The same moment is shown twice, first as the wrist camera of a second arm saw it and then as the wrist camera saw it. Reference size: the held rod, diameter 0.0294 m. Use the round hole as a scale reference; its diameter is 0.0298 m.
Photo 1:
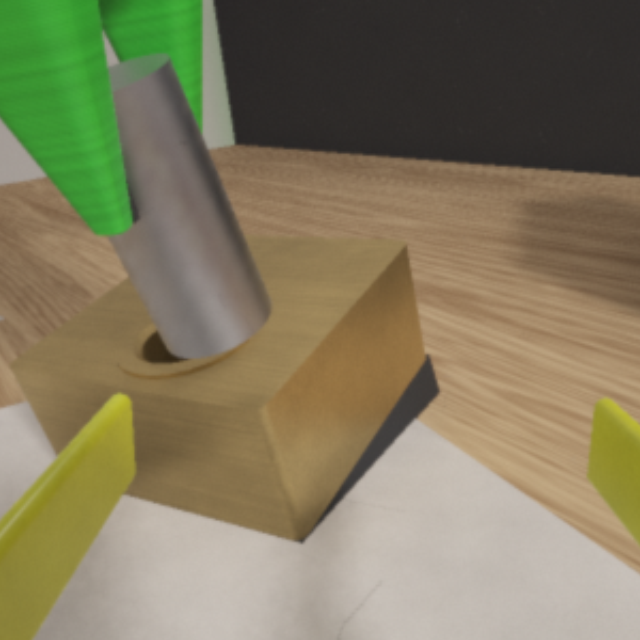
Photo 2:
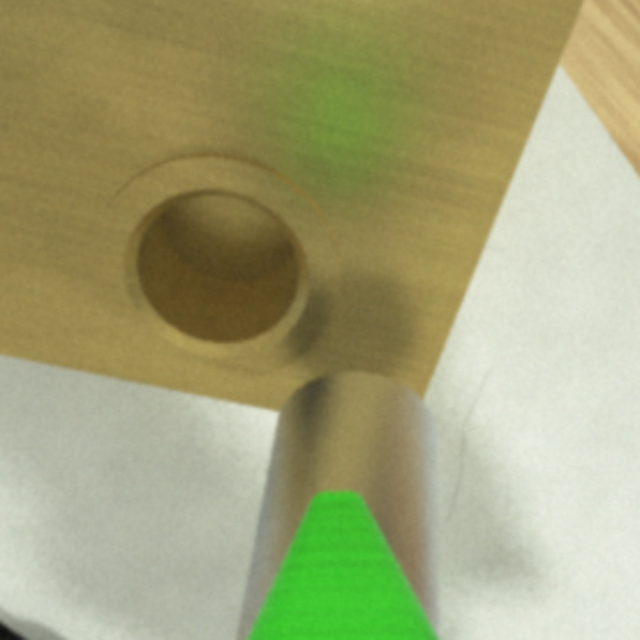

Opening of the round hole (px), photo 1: [186, 332]
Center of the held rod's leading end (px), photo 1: [218, 322]
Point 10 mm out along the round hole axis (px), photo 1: [176, 304]
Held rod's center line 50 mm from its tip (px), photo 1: [133, 142]
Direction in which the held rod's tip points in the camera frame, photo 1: [0.29, 0.78, 0.55]
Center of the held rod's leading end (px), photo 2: [355, 434]
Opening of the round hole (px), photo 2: [217, 279]
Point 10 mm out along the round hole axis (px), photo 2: [210, 306]
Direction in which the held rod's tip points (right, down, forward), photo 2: [0.09, -0.69, 0.72]
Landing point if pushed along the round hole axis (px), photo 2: [354, 383]
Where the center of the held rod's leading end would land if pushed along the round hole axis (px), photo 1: [236, 374]

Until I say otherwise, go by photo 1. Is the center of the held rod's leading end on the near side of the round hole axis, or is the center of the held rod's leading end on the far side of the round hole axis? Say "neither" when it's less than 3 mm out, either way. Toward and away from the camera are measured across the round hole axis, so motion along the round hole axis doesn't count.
Near side

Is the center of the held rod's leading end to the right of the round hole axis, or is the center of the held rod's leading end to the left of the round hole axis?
Right

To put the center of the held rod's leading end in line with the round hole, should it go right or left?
Left

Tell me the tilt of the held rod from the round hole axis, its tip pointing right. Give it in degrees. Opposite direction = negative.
6.0

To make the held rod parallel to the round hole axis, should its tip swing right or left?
Left

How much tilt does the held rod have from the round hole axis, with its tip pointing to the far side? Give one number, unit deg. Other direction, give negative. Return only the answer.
1.5

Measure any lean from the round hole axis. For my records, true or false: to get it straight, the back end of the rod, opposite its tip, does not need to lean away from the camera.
False

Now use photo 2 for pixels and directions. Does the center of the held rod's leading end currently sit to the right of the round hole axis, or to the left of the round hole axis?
Right

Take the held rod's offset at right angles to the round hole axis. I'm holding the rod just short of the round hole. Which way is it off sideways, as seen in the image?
Right.
